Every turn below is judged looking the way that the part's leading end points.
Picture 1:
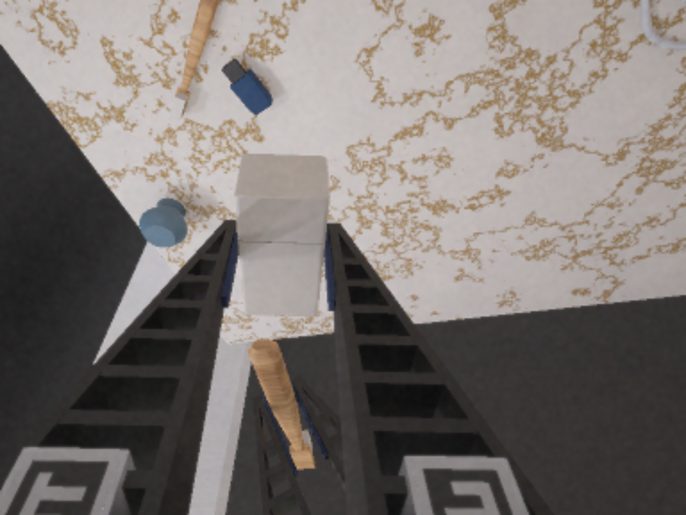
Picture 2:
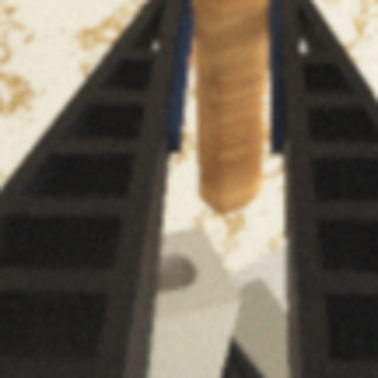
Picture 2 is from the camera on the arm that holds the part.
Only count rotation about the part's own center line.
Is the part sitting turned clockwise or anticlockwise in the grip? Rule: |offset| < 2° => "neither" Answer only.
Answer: Anticlockwise

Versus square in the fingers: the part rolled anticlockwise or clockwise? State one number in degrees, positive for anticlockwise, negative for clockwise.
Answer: +24
